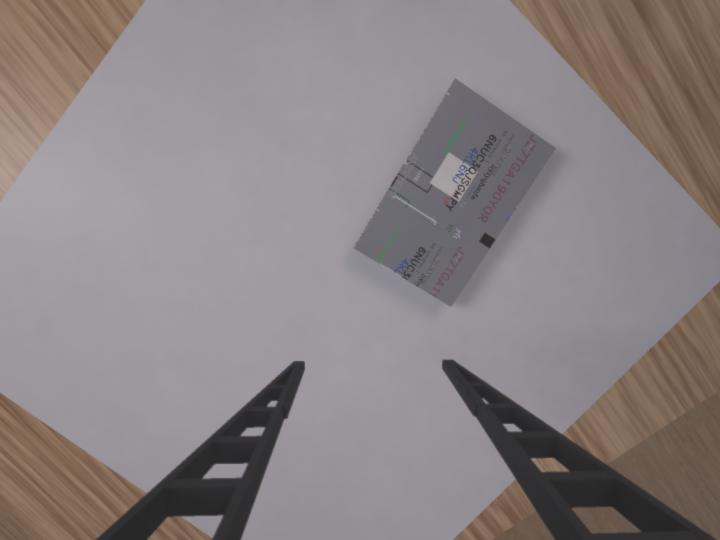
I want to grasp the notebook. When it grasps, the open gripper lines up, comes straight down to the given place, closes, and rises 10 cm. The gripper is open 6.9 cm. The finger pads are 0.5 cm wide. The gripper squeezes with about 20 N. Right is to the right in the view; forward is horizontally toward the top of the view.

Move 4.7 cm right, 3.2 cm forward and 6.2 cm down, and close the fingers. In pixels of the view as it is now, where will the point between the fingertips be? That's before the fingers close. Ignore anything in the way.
(433, 281)

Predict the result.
It slips out as the fingers close.
